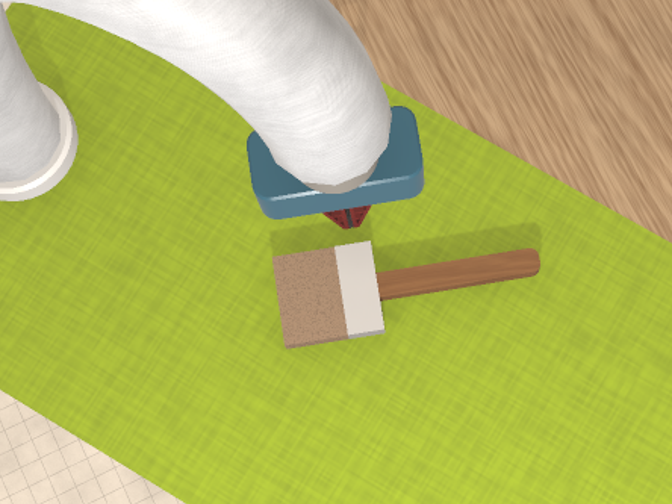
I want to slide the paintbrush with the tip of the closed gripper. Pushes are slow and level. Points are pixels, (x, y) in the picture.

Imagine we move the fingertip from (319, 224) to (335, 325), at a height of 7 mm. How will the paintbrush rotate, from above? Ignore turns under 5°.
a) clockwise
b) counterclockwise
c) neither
b
